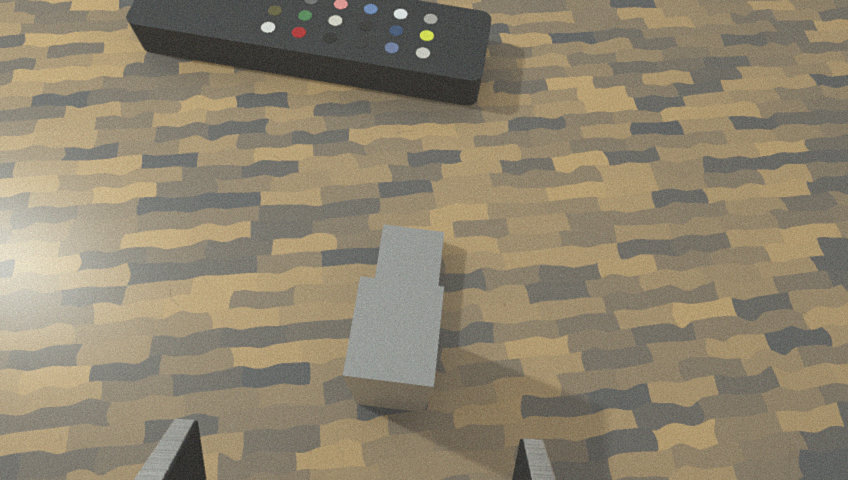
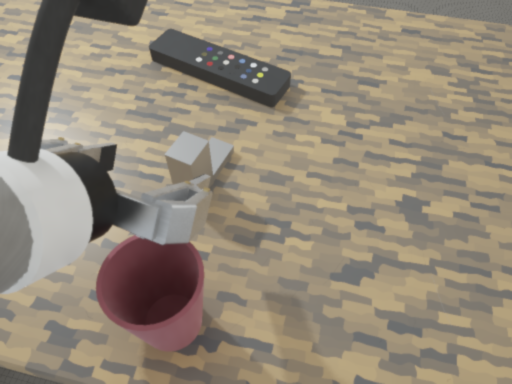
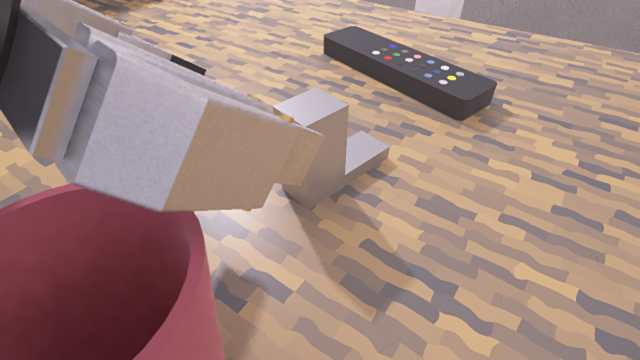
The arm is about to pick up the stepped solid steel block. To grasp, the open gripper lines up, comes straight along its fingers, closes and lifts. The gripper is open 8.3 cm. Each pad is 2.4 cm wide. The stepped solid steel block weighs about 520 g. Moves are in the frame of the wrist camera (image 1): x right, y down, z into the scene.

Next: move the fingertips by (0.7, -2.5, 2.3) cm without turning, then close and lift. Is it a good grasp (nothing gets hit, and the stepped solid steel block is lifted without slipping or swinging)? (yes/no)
yes
